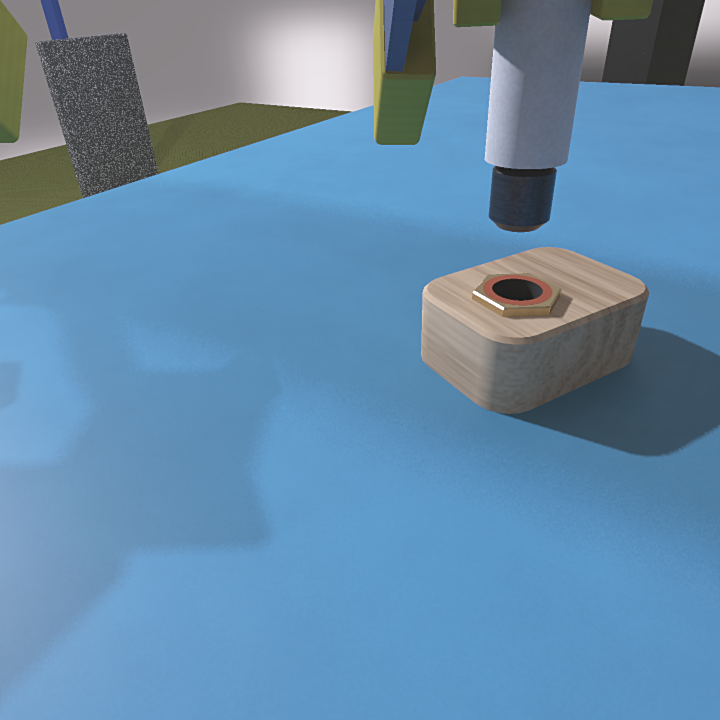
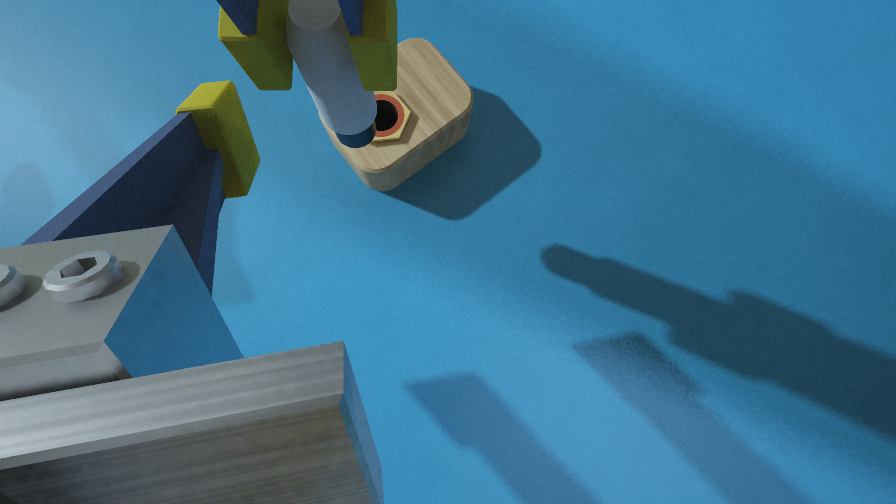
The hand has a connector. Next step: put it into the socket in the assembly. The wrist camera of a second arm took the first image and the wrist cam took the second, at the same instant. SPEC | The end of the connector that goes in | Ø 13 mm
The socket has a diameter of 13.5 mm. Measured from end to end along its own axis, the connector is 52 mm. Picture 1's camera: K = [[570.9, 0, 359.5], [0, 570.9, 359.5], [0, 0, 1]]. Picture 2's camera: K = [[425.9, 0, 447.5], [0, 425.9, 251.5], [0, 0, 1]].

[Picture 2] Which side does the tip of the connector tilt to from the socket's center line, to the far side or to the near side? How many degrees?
1.7° to the near side

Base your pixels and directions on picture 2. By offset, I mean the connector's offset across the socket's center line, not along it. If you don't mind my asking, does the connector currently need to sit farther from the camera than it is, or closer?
farther

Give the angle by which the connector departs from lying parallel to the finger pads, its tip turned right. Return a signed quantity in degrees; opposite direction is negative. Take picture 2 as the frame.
-0.6
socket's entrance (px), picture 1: [517, 289]
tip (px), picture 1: [517, 225]
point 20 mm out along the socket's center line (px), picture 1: [526, 218]
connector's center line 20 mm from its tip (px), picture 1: [529, 128]
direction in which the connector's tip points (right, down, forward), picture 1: [0.03, 0.85, 0.52]
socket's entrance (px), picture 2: [381, 115]
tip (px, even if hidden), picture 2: [357, 132]
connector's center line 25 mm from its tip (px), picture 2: [341, 87]
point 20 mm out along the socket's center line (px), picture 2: [374, 86]
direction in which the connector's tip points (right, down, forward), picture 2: [-0.04, 0.22, 0.97]
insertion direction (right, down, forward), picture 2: [-0.04, 0.19, 0.98]
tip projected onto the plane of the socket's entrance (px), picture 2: [368, 163]
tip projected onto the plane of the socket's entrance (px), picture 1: [506, 325]
